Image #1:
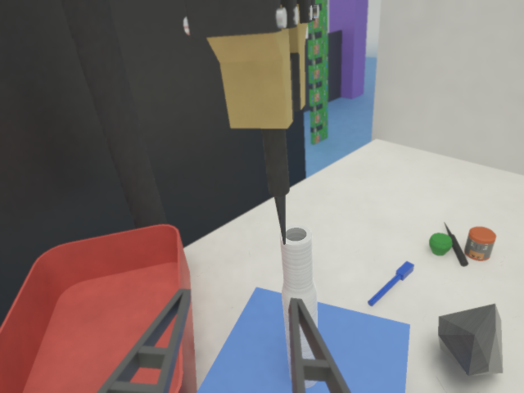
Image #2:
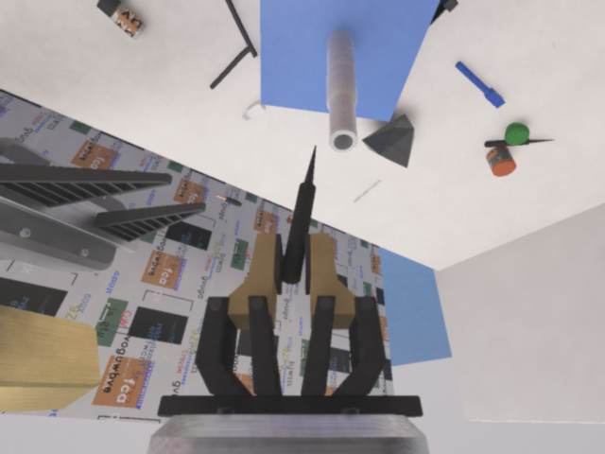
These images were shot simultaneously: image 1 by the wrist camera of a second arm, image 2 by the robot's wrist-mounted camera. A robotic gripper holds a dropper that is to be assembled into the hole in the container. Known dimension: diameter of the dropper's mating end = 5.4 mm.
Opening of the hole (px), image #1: [295, 234]
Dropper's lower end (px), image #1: [284, 243]
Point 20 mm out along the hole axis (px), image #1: [293, 202]
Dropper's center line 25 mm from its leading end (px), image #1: [280, 203]
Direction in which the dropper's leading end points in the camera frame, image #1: [0.11, 0.79, 0.60]
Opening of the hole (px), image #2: [343, 142]
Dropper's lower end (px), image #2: [315, 145]
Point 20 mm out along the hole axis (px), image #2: [343, 165]
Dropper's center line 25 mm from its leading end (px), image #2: [309, 177]
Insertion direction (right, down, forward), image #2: [0.06, -0.82, 0.56]
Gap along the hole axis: 6.4 mm
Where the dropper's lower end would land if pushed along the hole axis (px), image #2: [315, 138]
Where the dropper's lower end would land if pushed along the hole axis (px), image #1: [285, 254]

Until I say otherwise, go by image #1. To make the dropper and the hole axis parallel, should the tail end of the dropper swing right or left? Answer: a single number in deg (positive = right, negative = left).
0

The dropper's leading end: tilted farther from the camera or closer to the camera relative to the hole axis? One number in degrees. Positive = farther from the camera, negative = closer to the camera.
6

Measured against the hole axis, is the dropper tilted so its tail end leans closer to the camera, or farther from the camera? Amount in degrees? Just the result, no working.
6 degrees closer

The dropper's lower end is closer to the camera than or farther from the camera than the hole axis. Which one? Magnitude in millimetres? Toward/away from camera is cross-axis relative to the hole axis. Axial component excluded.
15.5 mm closer

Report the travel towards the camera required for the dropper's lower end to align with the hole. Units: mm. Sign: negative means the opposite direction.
-15.5
